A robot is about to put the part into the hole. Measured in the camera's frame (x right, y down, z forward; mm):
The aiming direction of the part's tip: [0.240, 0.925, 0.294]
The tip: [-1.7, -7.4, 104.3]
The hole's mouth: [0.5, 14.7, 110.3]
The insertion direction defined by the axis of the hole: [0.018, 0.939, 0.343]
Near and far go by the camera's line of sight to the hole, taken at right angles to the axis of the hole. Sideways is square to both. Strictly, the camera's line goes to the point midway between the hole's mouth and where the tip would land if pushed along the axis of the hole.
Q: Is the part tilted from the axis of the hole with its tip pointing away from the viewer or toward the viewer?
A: Toward
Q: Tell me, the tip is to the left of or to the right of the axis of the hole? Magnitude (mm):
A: Left, 1.8 mm
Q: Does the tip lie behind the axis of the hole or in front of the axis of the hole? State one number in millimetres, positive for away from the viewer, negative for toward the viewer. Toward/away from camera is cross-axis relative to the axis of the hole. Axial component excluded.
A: 2.0
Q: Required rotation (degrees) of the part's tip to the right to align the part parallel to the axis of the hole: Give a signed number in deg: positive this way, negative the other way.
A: -12.8
